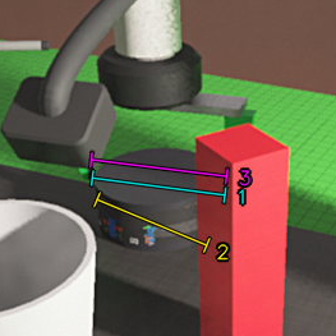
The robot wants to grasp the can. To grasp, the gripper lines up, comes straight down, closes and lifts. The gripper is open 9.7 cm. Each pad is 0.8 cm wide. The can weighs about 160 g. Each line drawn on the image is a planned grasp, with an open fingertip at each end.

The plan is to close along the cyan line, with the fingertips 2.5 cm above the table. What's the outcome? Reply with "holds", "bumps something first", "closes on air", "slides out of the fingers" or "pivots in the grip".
holds
